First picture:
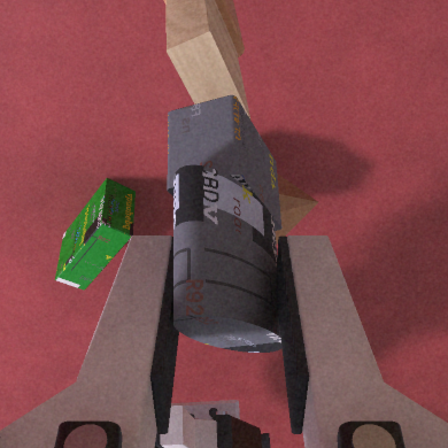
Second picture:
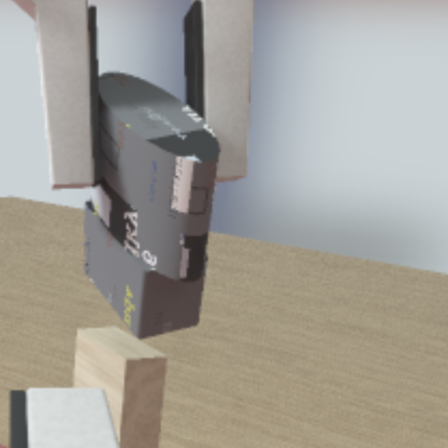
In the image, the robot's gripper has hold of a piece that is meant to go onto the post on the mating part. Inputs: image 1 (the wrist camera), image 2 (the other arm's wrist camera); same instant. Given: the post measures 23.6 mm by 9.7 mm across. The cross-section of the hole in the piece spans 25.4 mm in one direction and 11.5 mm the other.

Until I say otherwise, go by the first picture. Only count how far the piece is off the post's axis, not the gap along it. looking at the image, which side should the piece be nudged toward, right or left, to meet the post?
left
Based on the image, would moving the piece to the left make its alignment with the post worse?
No
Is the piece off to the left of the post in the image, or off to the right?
It's off to the right.
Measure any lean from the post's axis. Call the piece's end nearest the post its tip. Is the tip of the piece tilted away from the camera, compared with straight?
No
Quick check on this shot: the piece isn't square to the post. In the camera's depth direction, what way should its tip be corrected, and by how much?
Away from the camera, 22°
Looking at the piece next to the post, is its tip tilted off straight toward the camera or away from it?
Its tip is tilted off toward the camera.
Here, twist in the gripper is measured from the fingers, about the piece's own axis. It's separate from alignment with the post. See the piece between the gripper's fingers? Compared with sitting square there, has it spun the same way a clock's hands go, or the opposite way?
It has spun the opposite way to a clock's hands, by 21°.
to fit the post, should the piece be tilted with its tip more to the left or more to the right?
left
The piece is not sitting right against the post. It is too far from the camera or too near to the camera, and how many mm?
Too far from the camera, by 5.2 mm.
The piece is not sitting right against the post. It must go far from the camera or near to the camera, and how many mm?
Near to the camera, by 5.2 mm.
